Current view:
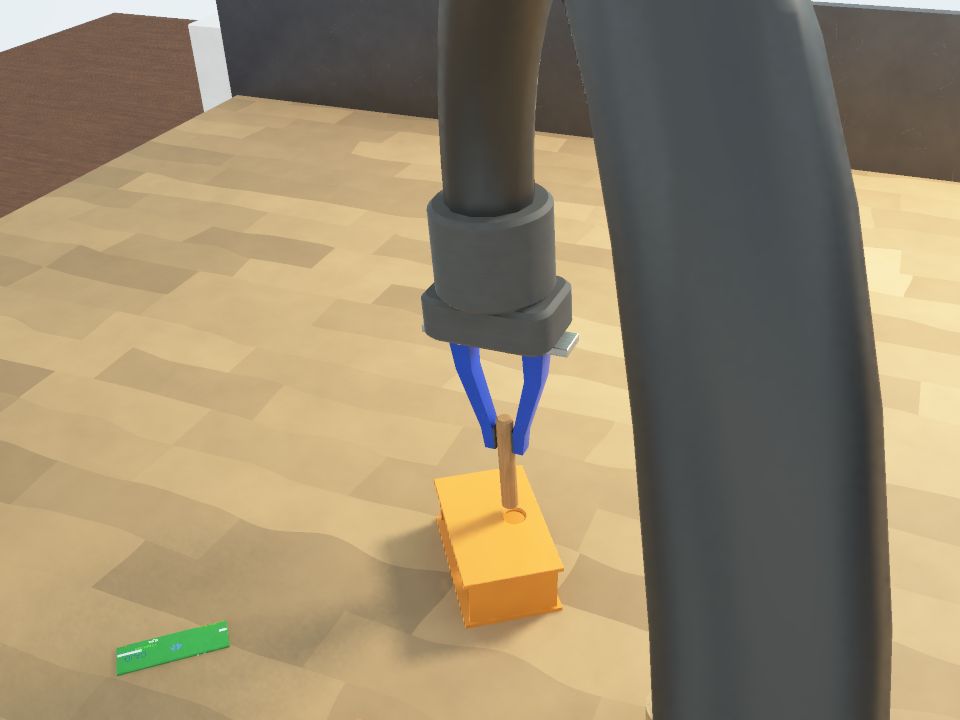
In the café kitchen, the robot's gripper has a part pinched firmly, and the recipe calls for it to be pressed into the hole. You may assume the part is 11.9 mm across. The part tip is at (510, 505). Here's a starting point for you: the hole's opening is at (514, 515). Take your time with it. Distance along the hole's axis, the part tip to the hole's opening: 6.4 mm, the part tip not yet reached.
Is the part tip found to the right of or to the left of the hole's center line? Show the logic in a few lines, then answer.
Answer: Leading end at (510, 505), hole at (514, 515)
Gap along the axis ≈ 6.4 mm
Pushed straight in, it lands at (510, 511)
Its miss has a component of 3.7 px left
Scale that way ≈ 1.4 px/mm
Offset = 3.7 / 1.4 = 2.6 mm
Answer: left
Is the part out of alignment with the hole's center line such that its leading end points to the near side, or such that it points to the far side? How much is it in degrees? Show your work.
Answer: If it were straight, the part would be seen about 48° from end-on
It's seen about 49° from end-on
Its rear end leans 49 - 48 = 1° to the far side, so its leading end points to the near side
Answer: near side, 1°
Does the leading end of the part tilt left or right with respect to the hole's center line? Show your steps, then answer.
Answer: Leading end at (510, 505)
50 mm back along its center line: (506, 449)
If it were straight, that would be at (509, 450)
The difference has a component of 3.5 px left
At about 1.46 px/mm, that's 3.5 / 1.46 = 2.4 mm
Its rear end leans asin(2.4 / 50) = 3° that way, so its leading end points right
Answer: right
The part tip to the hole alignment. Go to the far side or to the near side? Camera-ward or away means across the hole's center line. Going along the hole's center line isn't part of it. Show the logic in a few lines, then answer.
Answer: Leading end at (510, 505), hole at (514, 515)
Gap along the axis ≈ 6.4 mm
Pushed straight in, it lands at (510, 511)
Its miss has a component of 3.8 px to the far side
Scale that way ≈ 0.96 px/mm
Offset = 3.8 / 0.96 = 4.0 mm
Answer: near side
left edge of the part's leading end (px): (504, 505)
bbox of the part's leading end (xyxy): [504, 501, 516, 509]
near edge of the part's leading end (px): (510, 509)
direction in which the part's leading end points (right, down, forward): [0.07, 0.84, 0.53]
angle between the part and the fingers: 0°
